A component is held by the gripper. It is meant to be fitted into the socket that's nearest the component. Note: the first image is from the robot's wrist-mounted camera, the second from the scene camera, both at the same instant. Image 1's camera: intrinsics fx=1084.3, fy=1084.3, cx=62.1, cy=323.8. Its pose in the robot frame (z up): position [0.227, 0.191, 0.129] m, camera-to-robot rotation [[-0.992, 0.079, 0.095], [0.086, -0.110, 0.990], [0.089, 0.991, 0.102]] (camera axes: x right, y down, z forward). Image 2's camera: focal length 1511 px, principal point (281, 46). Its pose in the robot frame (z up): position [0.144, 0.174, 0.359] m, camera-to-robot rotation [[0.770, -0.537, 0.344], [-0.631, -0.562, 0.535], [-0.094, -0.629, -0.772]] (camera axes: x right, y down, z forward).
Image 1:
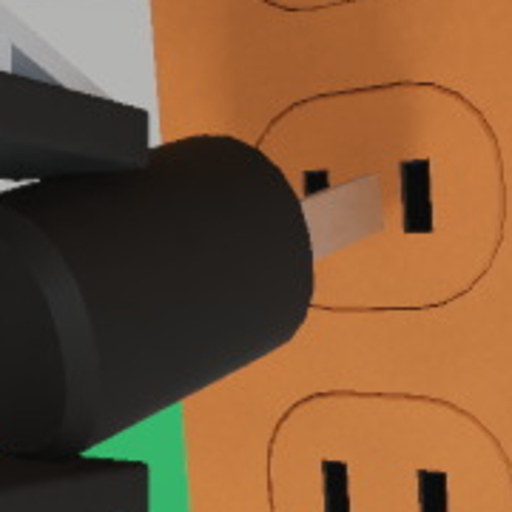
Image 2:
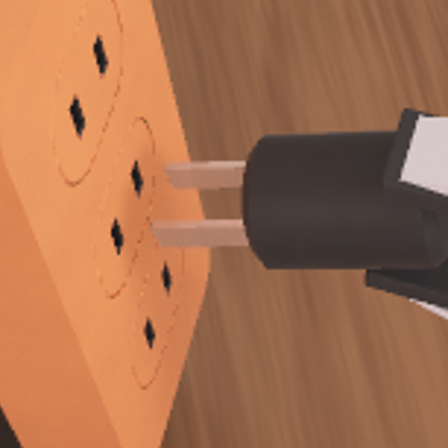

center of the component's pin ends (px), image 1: (327, 203)
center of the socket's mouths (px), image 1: (365, 200)
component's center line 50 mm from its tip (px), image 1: (4, 335)
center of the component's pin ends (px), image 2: (161, 205)
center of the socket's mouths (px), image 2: (127, 207)
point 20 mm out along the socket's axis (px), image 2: (232, 222)
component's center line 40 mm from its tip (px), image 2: (375, 199)
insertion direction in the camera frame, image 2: [-0.97, -0.12, 0.21]
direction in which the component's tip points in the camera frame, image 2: [-0.96, 0.05, 0.28]
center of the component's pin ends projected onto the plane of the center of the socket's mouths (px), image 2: (129, 200)
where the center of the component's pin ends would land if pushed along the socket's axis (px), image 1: (353, 201)

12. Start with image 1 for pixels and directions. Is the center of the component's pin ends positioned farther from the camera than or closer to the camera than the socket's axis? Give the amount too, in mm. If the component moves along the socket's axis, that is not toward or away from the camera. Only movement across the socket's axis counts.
farther, 1.5 mm

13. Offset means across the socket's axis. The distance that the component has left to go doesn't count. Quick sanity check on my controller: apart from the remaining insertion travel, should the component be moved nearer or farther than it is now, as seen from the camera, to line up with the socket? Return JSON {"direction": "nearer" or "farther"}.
{"direction": "nearer"}

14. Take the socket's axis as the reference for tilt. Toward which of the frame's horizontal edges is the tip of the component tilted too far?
Toward the top edge

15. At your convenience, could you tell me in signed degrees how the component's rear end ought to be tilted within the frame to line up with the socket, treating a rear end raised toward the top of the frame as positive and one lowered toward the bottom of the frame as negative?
+9°

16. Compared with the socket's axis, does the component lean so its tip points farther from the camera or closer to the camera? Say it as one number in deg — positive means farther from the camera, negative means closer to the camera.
-5

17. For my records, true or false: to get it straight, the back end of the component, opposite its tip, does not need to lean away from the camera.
True

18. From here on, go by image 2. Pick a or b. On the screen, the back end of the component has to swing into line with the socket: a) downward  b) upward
a

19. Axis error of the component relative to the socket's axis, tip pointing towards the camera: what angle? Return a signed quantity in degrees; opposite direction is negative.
-6

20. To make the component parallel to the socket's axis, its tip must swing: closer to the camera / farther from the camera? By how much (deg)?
closer, 6°
